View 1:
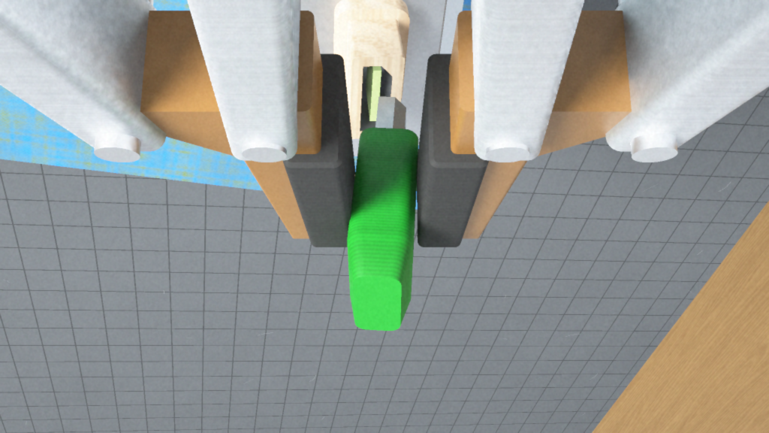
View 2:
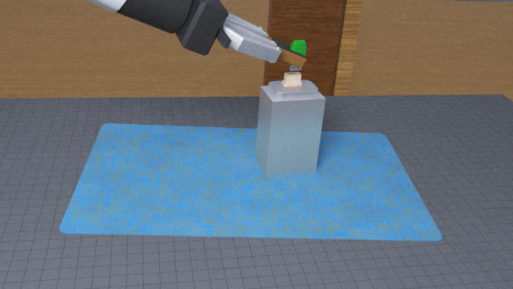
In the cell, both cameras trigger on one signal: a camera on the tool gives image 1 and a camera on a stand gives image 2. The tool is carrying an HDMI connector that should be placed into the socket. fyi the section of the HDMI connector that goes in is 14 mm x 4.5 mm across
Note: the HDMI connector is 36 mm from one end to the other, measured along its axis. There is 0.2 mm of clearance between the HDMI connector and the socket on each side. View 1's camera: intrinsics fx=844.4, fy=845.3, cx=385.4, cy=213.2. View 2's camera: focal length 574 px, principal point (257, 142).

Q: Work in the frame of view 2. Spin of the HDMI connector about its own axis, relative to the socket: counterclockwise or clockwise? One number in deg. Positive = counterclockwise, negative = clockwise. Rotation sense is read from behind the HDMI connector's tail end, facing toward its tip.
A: 3.4

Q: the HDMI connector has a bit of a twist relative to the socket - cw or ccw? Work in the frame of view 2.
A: ccw

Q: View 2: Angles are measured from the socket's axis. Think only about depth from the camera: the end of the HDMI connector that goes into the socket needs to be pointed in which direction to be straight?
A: Toward the camera

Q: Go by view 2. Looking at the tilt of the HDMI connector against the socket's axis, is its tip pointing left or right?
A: Left

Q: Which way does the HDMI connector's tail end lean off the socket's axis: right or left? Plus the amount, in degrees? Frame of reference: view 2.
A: 3.2 degrees right

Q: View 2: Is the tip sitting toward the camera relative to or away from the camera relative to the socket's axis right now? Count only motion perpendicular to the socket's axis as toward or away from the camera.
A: Away
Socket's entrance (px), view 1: (375, 99)
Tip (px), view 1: (392, 127)
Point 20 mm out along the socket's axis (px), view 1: (388, 187)
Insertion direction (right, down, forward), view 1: [-0.10, -0.76, 0.64]
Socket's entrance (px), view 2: (293, 73)
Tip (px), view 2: (294, 69)
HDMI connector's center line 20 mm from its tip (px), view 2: (297, 54)
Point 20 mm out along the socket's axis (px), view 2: (294, 57)
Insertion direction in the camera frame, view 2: [-0.07, 0.89, 0.46]
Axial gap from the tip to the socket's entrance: 4 mm
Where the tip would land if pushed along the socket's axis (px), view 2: (294, 72)
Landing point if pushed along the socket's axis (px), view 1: (389, 111)
